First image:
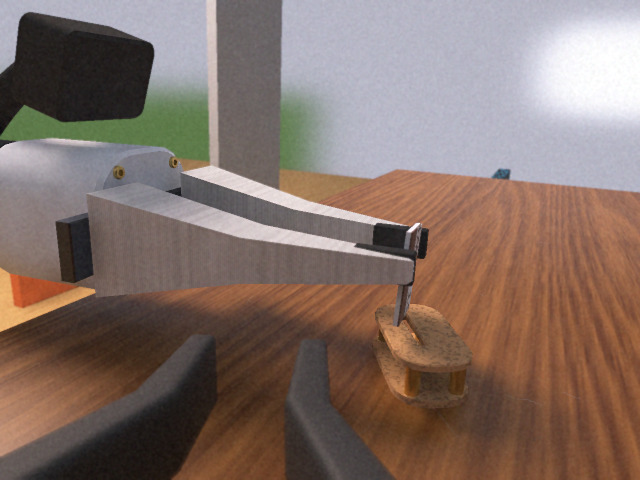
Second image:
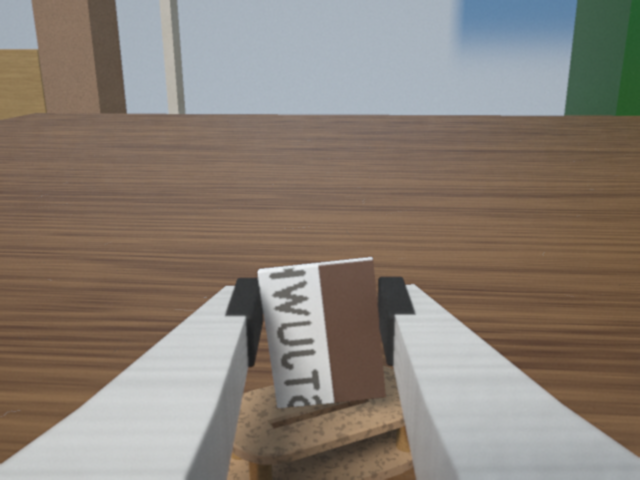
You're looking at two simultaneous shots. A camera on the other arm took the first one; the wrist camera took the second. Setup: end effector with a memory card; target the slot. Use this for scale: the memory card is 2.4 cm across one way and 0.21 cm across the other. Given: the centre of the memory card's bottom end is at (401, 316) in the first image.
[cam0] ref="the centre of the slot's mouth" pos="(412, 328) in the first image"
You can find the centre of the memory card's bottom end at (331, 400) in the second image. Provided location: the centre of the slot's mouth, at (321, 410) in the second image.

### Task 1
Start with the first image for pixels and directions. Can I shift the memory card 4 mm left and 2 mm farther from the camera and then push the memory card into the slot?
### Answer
Not yet. That move goes the wrong way. Tilt the memory card's top 3° left and 6° closer to the camera, pivoting on its lower end. Turn it 25° counterclockwise, as seen from its top. Move the memory card 4 mm right and 2 mm farther from the camera. Then guide it straight in.

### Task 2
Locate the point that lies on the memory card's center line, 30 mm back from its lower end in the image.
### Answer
(413, 232)

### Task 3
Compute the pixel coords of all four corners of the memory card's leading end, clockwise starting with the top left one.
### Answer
(403, 306), (409, 307), (398, 327), (392, 326)

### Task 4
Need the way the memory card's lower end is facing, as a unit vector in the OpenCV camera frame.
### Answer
[-0.11, 0.97, 0.19]

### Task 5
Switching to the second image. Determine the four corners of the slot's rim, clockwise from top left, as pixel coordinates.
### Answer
(270, 421), (365, 394), (370, 399), (274, 426)

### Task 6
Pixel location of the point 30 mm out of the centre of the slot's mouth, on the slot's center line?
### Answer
(320, 289)

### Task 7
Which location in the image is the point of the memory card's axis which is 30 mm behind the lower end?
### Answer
(316, 273)

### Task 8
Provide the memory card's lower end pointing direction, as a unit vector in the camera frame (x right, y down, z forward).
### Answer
[0.11, 0.96, 0.26]

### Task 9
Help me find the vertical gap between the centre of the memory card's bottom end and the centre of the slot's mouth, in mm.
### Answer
5 mm

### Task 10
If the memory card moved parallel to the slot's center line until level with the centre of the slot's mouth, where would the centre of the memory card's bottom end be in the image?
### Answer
(331, 420)

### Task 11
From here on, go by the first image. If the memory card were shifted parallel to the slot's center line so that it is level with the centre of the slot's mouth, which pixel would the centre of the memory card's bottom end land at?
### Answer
(400, 329)

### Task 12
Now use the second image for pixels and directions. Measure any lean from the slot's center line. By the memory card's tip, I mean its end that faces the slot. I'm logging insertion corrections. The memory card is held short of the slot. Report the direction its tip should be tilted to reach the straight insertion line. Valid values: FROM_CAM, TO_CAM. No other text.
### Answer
FROM_CAM

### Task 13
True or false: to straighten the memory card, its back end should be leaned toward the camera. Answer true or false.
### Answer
true
